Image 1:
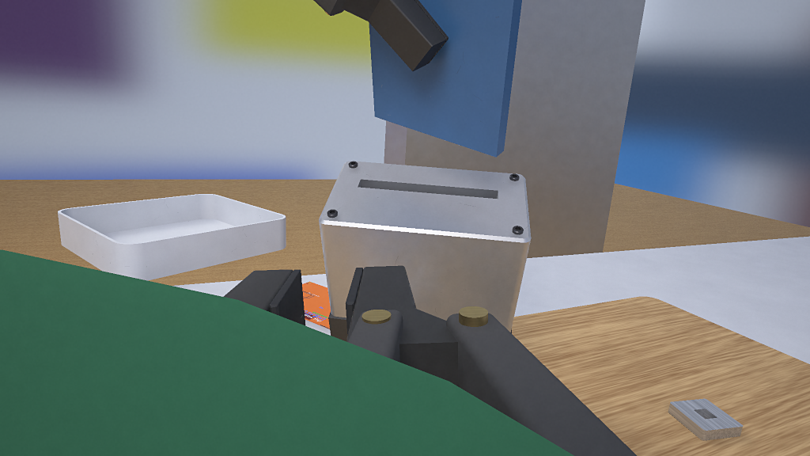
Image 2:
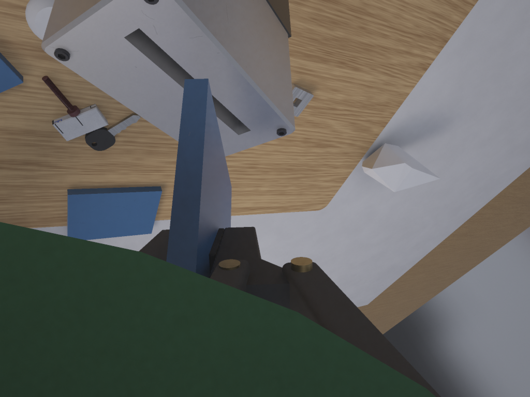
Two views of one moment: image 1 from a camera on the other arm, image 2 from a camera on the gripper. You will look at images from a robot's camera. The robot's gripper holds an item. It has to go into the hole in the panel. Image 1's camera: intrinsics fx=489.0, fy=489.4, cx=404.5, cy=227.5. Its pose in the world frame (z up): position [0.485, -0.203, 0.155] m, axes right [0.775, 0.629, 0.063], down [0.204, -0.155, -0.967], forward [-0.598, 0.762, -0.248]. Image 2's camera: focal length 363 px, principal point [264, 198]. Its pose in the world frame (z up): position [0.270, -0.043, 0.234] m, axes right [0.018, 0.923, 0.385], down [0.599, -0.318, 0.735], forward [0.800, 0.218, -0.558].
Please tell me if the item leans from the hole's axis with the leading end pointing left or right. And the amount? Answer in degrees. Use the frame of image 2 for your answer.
Right, 0.9 deg
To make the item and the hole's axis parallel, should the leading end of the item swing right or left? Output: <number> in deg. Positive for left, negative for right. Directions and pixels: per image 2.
0.9
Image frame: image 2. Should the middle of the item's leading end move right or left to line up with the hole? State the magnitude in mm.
Left, 6.2 mm
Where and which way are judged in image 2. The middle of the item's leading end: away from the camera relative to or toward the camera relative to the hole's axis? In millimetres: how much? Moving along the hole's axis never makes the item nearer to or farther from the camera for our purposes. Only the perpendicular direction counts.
Toward, 3.0 mm
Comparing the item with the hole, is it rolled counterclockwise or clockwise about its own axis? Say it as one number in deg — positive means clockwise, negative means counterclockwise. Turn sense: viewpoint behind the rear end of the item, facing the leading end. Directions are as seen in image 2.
29.3
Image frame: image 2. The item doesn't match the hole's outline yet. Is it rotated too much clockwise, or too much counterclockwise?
It's rotated too much clockwise.
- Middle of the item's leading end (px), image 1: [435, 133]
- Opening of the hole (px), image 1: [427, 188]
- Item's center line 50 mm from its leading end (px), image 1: [437, 12]
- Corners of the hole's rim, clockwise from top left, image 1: [360, 179], [498, 190], [498, 198], [357, 187]
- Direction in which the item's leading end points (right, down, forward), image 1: [0.02, 0.78, 0.62]
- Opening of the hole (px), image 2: [198, 92]
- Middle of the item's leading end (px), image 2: [213, 145]
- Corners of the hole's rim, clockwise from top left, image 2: [123, 37], [139, 28], [251, 130], [238, 135]
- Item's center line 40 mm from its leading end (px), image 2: [207, 256]
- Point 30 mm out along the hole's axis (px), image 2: [194, 160]
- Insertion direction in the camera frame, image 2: [-0.03, -0.91, 0.41]
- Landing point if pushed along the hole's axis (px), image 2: [215, 88]
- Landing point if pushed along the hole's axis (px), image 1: [432, 181]
